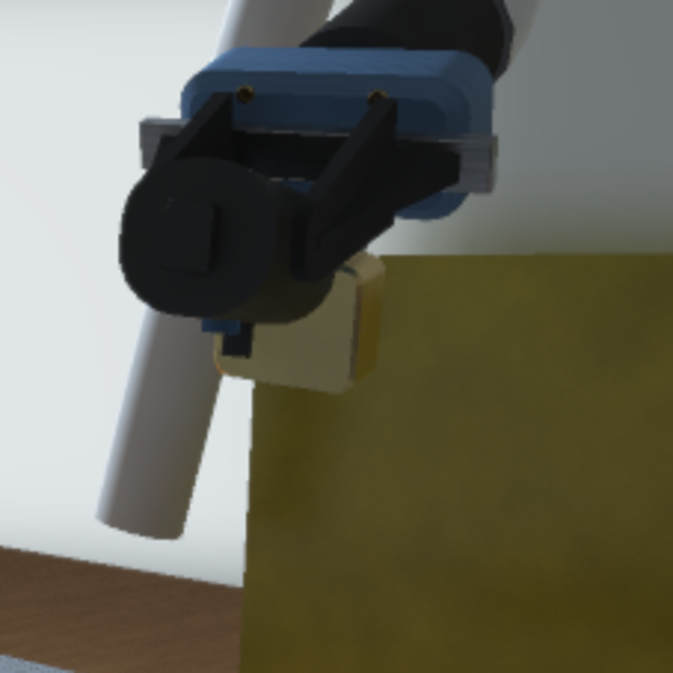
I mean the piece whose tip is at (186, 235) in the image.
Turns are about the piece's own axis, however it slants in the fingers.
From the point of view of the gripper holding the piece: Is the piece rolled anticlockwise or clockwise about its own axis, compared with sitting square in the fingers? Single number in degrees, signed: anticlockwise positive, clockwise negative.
-2.8

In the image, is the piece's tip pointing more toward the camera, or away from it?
toward
